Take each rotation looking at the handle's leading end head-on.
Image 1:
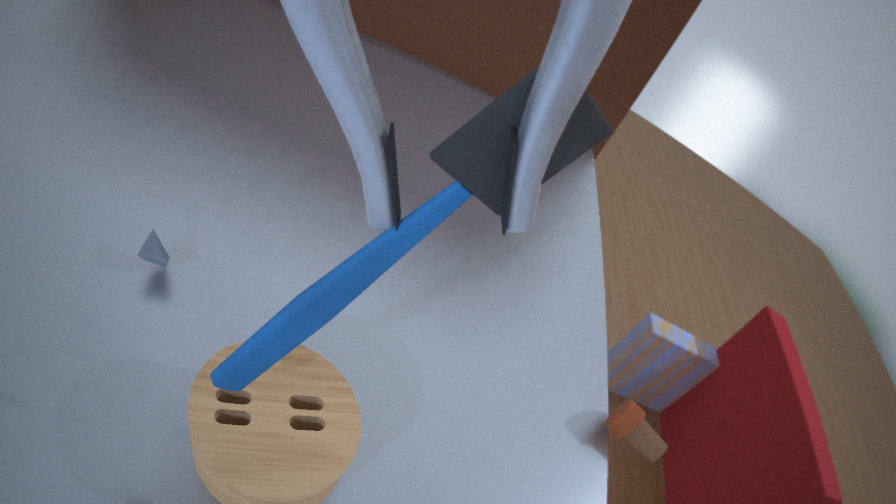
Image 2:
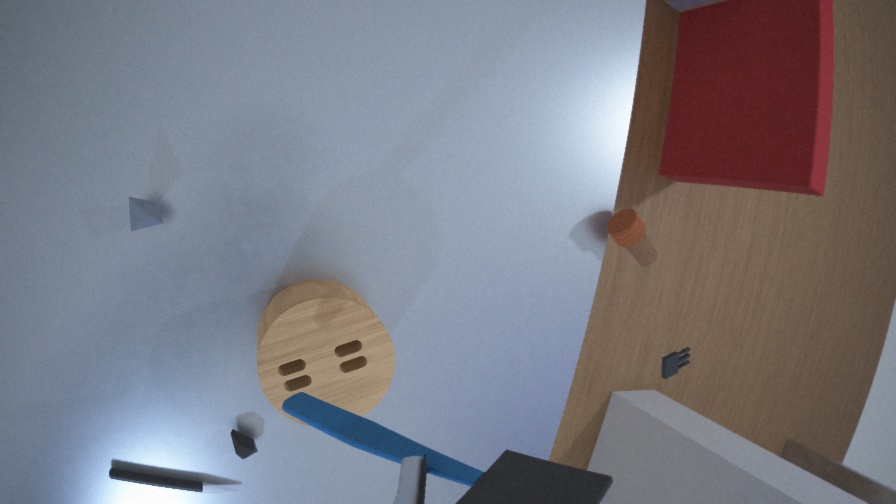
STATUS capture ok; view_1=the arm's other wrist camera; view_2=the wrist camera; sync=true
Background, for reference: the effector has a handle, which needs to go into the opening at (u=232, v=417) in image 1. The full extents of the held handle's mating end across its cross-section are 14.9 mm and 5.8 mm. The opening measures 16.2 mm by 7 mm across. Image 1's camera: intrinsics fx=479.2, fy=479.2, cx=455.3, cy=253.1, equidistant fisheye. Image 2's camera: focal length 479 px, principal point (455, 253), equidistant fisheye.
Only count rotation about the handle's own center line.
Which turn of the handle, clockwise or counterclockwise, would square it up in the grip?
Counterclockwise
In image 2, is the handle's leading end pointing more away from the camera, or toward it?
Away
